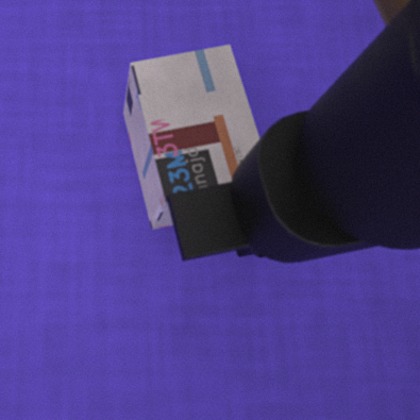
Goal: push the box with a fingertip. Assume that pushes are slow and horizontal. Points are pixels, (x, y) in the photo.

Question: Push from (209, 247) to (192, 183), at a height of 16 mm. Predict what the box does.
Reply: It slides along with almost no turn.
